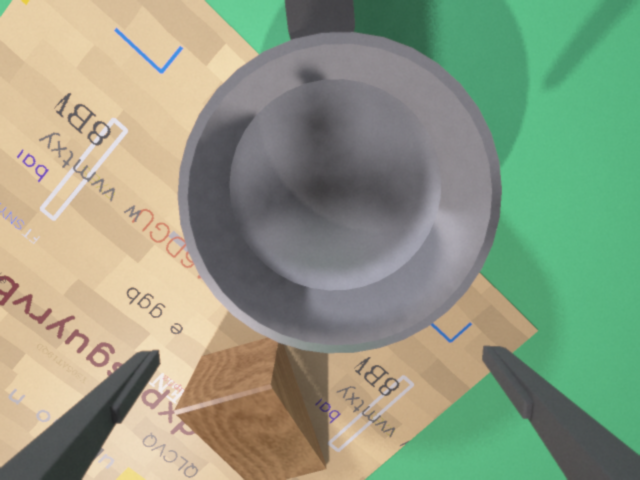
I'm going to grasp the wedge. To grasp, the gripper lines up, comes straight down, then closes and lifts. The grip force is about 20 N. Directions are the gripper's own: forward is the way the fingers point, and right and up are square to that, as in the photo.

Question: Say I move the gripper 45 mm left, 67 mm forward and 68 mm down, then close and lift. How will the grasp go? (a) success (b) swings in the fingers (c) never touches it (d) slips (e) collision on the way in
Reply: a
